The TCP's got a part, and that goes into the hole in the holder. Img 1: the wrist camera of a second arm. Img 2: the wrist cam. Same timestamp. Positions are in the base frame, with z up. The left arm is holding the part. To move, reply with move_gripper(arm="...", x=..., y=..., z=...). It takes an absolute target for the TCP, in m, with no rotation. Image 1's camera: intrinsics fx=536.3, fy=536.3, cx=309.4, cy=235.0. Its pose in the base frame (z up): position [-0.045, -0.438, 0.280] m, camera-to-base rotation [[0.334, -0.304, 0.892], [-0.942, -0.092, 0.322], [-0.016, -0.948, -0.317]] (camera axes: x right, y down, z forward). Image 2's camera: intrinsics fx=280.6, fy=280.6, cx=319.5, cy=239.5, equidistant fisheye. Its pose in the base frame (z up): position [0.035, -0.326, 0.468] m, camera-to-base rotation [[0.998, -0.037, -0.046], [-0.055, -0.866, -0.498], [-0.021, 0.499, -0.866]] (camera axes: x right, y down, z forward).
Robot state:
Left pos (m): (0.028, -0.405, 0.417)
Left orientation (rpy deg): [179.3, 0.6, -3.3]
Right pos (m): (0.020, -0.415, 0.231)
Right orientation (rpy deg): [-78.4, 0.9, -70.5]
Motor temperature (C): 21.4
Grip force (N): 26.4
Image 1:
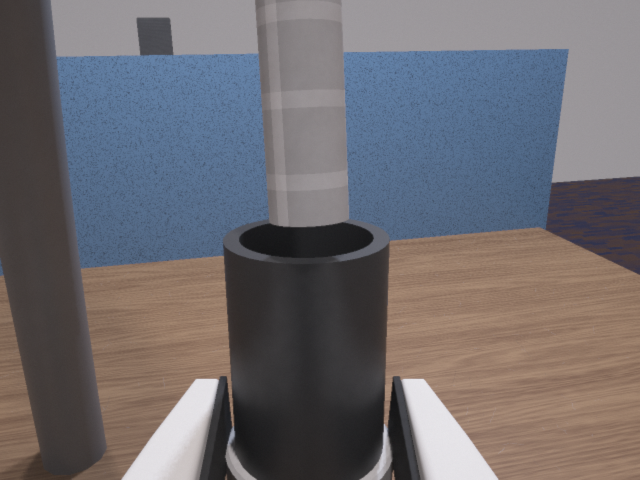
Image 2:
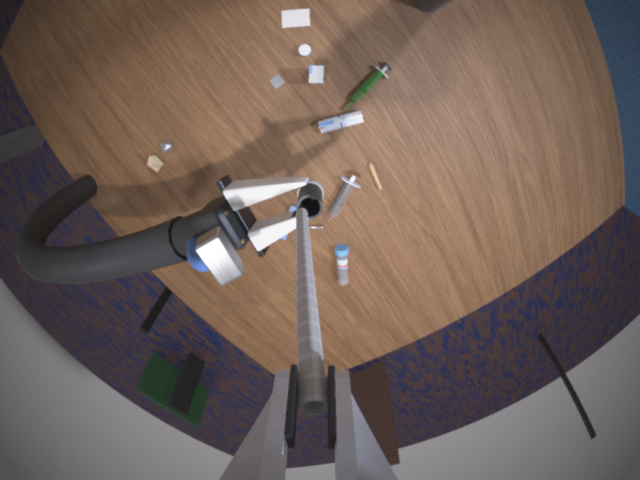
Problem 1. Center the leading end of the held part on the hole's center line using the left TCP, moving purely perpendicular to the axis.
move_gripper(arm="left", x=0.035, y=-0.402, z=0.417)
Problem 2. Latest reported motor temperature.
21.4 C
